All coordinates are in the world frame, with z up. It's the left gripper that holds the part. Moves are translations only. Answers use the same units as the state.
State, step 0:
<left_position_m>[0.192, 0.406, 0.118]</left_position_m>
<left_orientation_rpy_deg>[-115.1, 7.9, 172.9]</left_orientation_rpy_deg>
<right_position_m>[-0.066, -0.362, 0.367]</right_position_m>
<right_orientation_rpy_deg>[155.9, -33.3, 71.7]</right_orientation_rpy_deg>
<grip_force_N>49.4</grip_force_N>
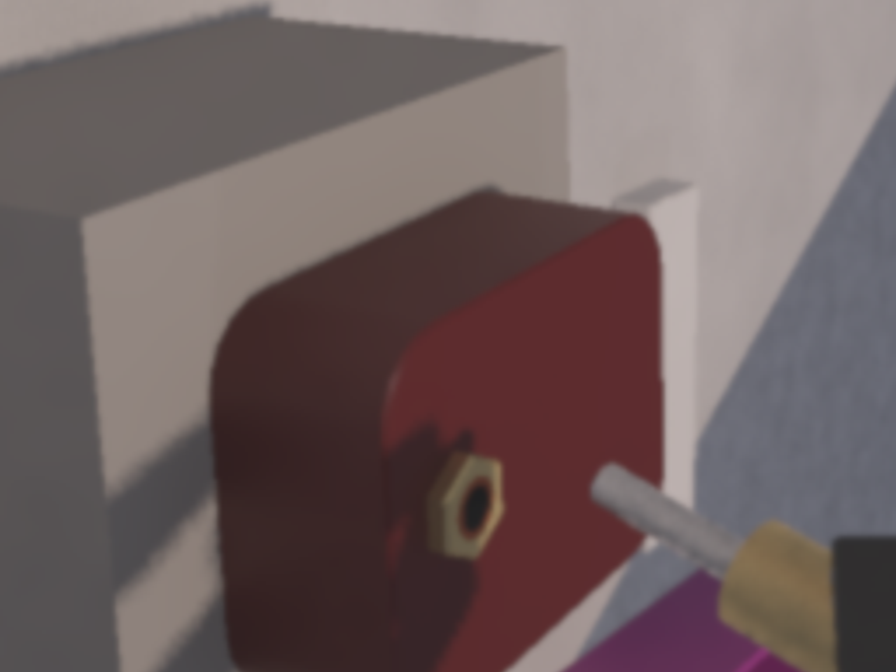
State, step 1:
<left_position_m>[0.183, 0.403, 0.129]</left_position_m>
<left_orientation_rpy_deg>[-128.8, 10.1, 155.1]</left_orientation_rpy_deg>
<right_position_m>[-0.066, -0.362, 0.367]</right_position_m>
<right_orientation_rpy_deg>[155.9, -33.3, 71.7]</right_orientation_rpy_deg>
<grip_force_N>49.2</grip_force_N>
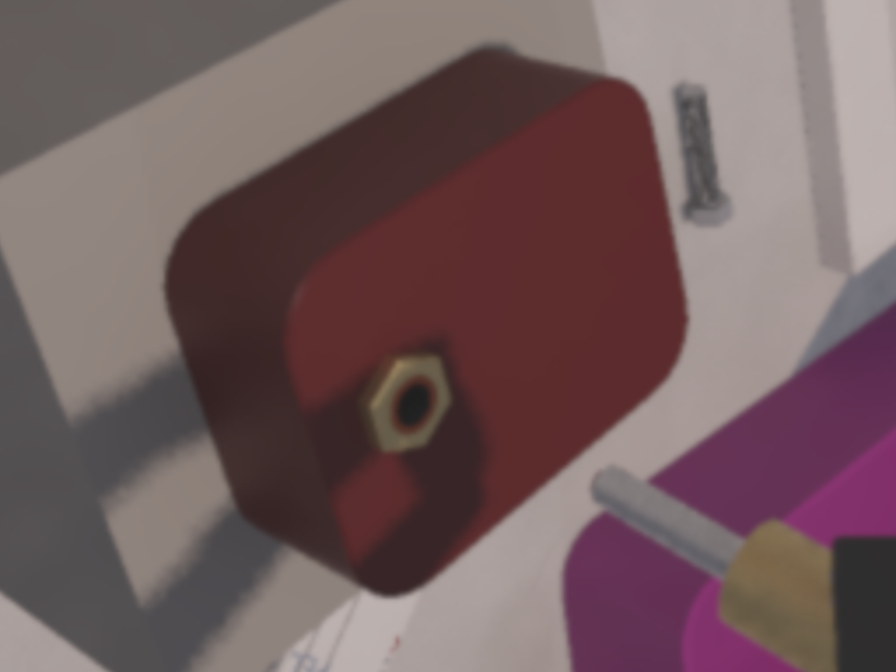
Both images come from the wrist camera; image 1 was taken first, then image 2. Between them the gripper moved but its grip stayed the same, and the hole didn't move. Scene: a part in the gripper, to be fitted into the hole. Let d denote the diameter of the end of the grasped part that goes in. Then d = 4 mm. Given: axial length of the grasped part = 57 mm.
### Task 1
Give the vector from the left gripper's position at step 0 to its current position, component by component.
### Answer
[-0.009, -0.003, 0.011]

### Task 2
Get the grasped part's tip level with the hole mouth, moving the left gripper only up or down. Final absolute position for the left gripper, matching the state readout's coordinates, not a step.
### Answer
[0.183, 0.403, 0.104]

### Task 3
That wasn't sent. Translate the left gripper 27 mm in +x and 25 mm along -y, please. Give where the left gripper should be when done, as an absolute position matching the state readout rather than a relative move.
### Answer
[0.210, 0.378, 0.129]

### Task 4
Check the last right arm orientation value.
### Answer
[155.9, -33.3, 71.7]
